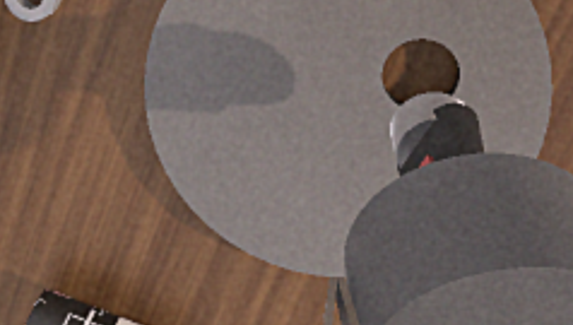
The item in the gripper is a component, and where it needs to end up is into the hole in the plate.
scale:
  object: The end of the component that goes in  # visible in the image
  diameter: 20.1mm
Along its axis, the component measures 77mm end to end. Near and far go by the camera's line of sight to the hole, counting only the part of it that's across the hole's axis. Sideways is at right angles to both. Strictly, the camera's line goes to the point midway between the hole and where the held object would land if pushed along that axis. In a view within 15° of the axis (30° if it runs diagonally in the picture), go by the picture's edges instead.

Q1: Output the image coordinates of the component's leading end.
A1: (429, 124)

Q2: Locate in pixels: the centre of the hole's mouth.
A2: (420, 75)

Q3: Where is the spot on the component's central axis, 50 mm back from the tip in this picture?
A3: (476, 265)

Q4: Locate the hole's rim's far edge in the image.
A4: (432, 109)

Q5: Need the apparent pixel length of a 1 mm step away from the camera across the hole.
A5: 3.4

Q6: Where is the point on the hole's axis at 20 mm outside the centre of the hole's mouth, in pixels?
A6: (427, 95)

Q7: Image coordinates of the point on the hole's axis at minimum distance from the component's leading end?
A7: (430, 102)

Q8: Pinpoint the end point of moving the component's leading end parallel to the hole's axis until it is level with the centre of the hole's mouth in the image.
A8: (419, 94)

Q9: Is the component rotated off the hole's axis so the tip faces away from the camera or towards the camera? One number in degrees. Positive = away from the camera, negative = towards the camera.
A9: -17.8

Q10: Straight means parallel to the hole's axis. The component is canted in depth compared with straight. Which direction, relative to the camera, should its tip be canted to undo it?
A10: Away from the camera

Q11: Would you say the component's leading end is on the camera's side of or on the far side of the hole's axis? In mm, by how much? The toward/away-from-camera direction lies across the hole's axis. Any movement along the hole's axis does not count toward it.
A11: far side, 5 mm

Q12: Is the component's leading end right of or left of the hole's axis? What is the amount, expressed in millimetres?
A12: left, 2 mm

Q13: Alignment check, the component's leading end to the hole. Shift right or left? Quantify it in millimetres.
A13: right, 2 mm
